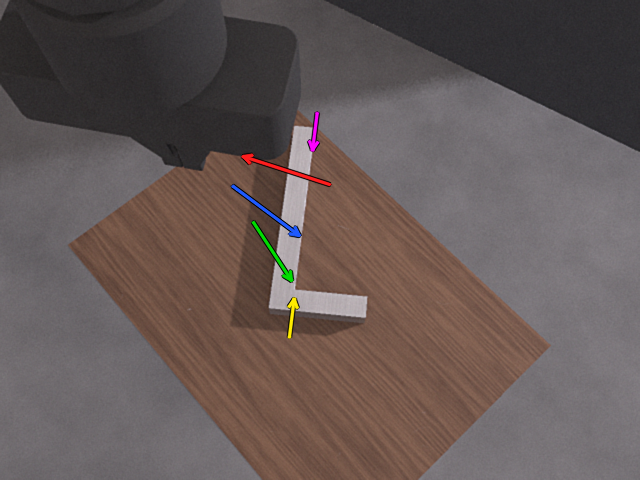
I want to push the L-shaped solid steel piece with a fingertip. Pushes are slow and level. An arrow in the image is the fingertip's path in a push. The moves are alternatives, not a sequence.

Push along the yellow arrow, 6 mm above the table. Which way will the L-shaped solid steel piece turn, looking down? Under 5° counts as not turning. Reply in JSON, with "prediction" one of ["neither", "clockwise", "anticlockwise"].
{"prediction": "neither"}

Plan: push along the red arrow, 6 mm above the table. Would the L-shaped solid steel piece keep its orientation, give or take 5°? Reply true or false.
false
